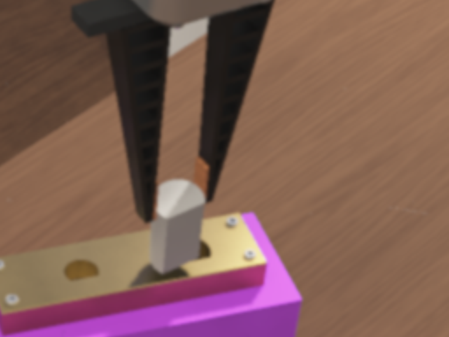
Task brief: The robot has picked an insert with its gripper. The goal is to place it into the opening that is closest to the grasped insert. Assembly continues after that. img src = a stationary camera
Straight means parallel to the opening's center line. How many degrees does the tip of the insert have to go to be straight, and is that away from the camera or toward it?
12°, toward the camera
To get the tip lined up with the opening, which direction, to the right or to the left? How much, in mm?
Right, 4.9 mm
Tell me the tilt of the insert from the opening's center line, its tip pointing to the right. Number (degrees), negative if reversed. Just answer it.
0
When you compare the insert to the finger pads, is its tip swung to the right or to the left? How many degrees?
Right, 7°
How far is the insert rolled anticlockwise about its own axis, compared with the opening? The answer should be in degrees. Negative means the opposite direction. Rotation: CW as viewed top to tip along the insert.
11
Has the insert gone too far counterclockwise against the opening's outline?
Yes
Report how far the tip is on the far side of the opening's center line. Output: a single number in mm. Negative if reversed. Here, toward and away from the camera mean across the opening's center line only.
-9.4
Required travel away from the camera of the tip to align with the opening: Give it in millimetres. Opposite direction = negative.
9.4
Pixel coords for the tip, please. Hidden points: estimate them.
(173, 255)
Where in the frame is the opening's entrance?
(186, 251)
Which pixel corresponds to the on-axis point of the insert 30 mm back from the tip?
(178, 207)
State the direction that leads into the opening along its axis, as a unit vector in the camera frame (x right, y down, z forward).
[-0.03, 0.64, 0.77]
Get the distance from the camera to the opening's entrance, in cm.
67.7 cm
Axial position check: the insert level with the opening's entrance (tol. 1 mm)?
No
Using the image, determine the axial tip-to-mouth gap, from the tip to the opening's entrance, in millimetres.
5.7 mm
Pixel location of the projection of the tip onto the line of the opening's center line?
(187, 241)
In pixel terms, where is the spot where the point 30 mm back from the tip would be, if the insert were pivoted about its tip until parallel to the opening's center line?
(179, 196)
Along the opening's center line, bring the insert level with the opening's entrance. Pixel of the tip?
(172, 266)
